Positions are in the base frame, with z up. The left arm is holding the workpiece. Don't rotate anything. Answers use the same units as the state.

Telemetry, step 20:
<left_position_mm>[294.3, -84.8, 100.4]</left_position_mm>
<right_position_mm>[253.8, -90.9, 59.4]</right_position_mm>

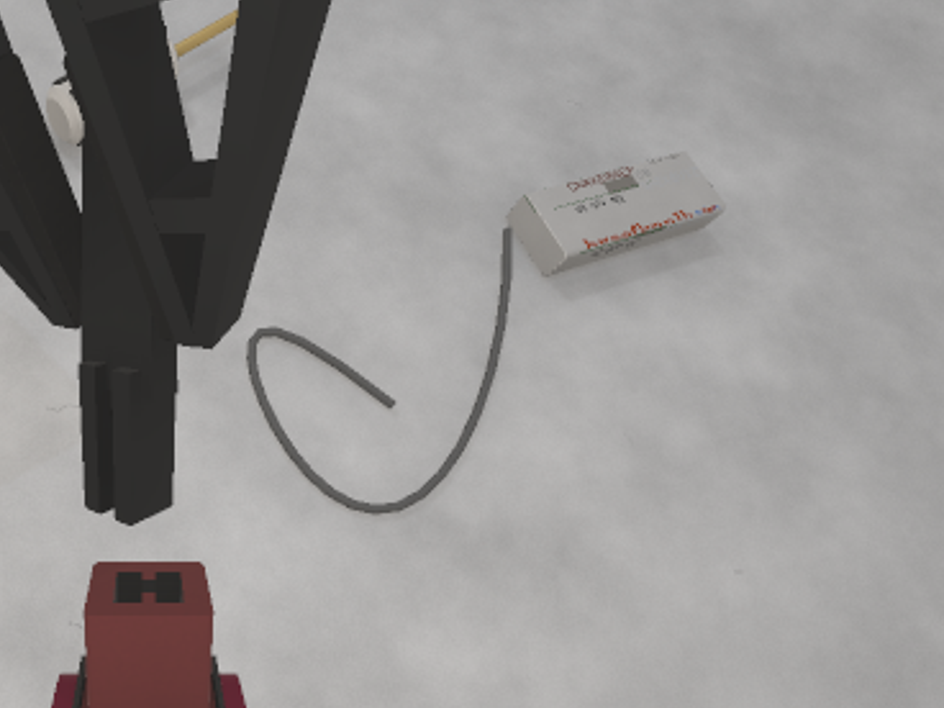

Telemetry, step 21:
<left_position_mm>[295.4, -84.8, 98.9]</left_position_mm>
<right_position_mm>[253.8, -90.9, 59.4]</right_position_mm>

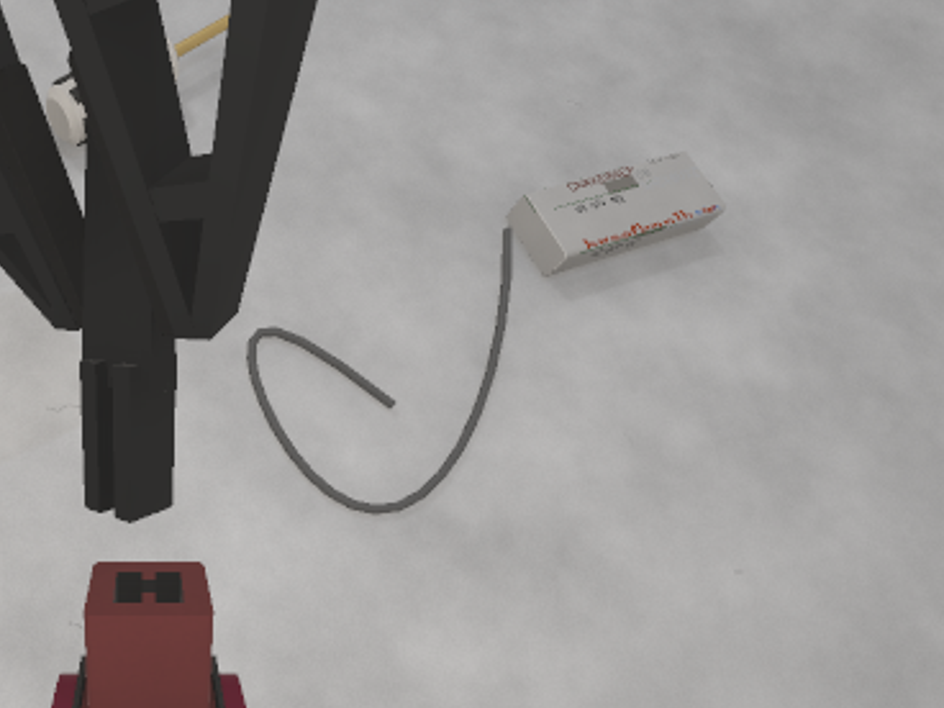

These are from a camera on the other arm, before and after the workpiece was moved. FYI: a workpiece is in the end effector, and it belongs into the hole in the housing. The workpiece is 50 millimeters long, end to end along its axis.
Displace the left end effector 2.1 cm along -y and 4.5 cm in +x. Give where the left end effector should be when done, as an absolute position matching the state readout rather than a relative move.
[340.4, -105.8, 98.9]
